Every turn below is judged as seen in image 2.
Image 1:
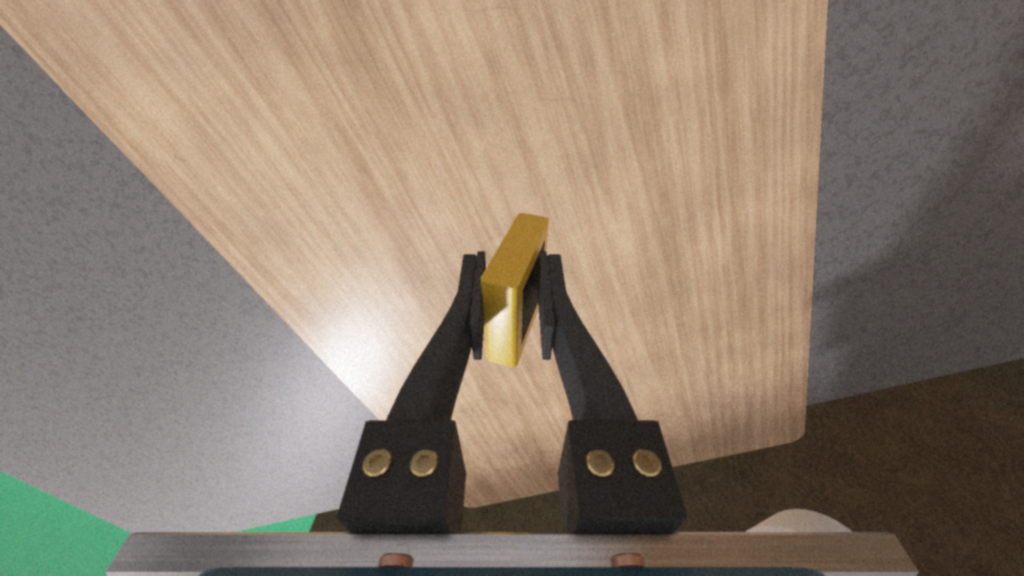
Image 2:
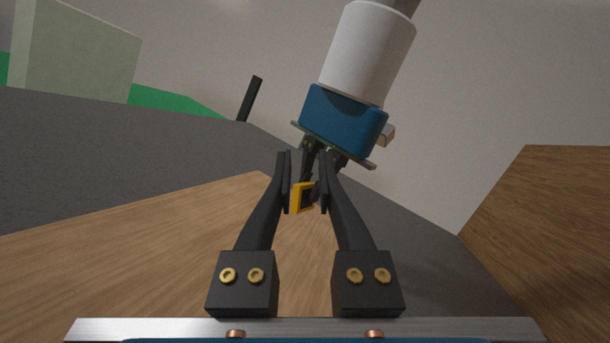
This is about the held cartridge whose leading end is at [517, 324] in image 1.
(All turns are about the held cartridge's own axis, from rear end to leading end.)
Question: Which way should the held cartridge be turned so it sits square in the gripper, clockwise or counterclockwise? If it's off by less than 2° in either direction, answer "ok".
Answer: Clockwise
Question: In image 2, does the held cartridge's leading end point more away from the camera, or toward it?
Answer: Toward
